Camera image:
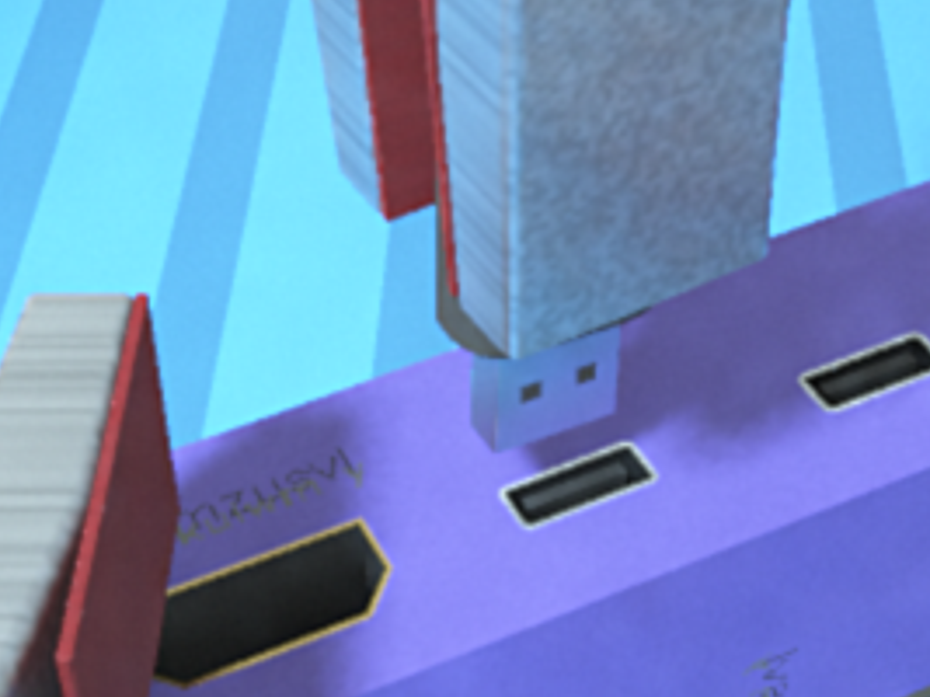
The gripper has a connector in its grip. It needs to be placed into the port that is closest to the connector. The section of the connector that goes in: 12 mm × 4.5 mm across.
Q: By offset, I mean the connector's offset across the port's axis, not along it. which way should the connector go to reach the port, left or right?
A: right
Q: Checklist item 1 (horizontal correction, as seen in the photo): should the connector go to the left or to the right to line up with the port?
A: Right
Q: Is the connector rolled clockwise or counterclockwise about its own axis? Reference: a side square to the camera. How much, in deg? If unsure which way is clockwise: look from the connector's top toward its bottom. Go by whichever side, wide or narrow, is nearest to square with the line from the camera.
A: 32° counterclockwise
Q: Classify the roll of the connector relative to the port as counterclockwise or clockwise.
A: counterclockwise
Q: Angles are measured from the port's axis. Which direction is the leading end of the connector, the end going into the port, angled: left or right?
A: left
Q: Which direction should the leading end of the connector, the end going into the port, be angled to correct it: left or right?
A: right
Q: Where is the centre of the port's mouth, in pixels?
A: (578, 485)
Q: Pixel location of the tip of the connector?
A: (543, 420)
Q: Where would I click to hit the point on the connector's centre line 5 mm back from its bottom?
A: (545, 374)
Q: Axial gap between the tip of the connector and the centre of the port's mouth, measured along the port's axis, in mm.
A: 7 mm
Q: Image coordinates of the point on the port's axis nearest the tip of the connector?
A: (575, 427)
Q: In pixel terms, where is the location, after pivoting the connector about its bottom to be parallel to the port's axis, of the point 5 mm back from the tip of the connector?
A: (540, 376)
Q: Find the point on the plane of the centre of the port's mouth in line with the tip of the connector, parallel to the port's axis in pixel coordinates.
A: (546, 477)
